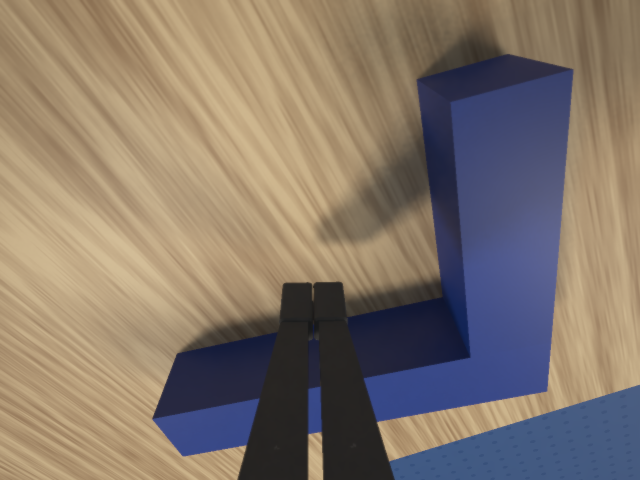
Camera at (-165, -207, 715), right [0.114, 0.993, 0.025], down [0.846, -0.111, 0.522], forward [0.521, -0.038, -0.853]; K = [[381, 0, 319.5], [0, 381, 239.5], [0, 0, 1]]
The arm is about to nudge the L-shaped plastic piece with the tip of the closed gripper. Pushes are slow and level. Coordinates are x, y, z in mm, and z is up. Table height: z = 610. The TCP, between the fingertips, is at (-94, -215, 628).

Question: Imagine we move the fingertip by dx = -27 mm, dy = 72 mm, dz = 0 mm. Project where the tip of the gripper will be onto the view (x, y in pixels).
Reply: (585, 178)

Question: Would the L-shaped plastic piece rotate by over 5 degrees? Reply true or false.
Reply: true

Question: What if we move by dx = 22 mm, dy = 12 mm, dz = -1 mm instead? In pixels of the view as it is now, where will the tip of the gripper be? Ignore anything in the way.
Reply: (359, 339)

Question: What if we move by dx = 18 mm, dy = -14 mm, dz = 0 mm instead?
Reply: (275, 340)
